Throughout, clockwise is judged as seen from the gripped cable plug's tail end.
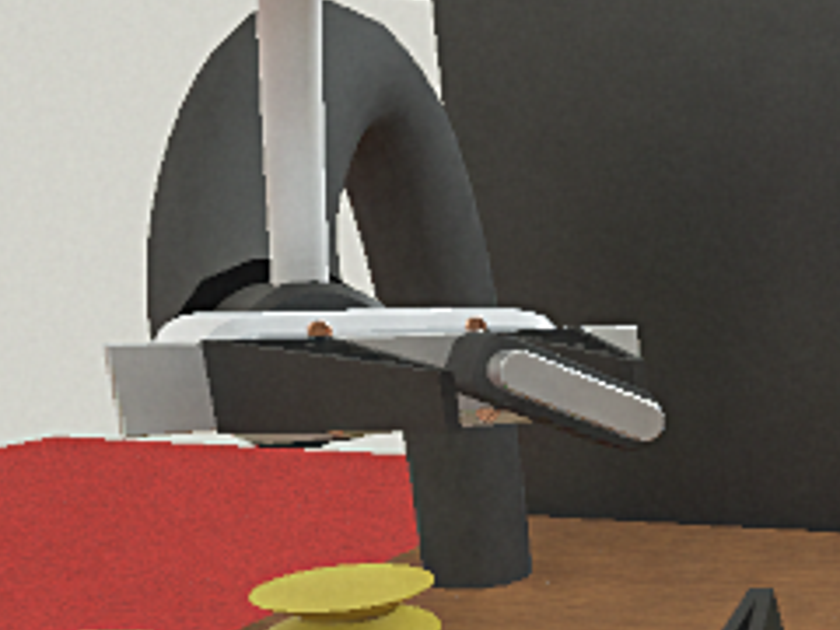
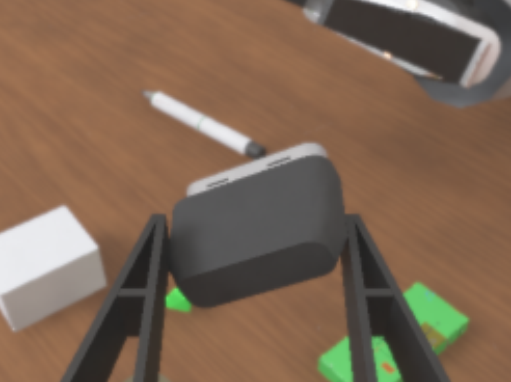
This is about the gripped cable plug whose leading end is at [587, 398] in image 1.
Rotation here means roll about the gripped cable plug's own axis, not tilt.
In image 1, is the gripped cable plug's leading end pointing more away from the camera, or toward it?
toward
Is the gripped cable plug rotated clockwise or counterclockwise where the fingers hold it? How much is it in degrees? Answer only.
25° counterclockwise
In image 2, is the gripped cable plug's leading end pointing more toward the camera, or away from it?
away
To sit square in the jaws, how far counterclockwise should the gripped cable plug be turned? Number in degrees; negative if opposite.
-25
